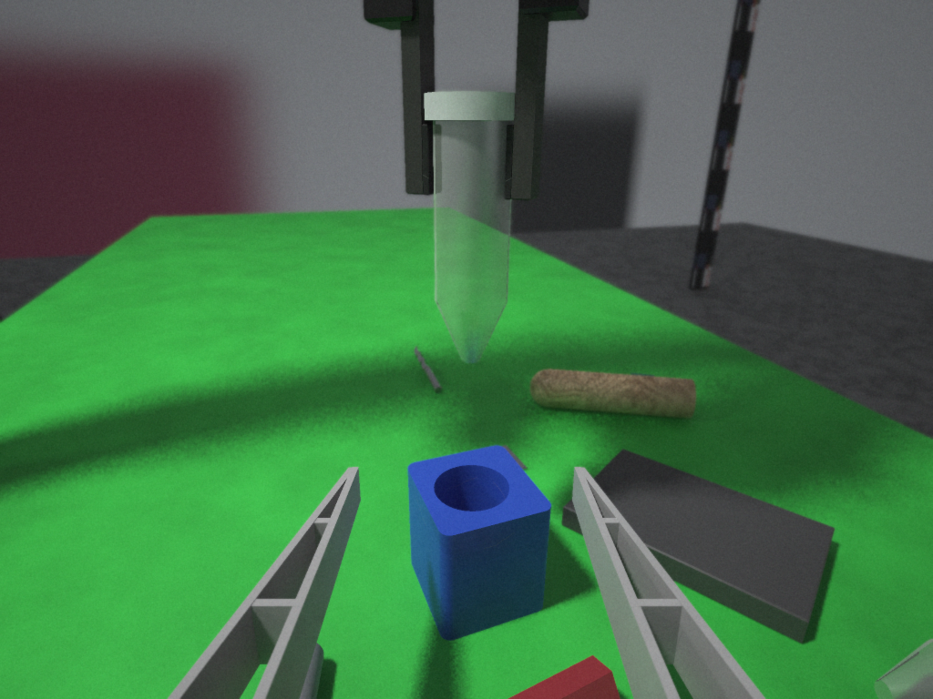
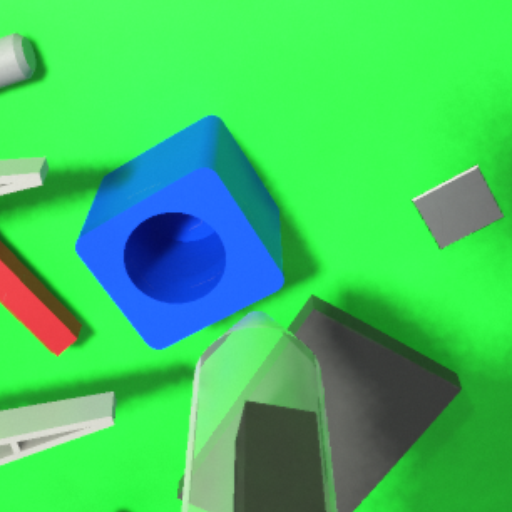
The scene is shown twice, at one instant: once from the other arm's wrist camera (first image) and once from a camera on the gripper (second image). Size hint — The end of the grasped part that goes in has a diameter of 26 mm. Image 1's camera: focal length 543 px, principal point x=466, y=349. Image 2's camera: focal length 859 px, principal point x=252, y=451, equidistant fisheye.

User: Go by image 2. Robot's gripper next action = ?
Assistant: Shift the grasped part 2.15 cm left and 0.63 cm away from the camera. Then guide it straight in.
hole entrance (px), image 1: x=471, y=486
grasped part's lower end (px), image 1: x=470, y=359
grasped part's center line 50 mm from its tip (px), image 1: x=472, y=225
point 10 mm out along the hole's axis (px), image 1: x=472, y=463
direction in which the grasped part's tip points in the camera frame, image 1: [-0.01, 0.93, 0.38]
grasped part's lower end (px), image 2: x=257, y=323
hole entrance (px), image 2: x=174, y=259
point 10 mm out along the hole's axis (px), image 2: x=171, y=276
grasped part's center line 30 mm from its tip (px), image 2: x=258, y=401
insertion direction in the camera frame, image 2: [0.00, -0.63, 0.77]
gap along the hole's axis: 4.11 cm
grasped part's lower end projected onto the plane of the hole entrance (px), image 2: x=256, y=244
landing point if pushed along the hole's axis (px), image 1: x=469, y=452
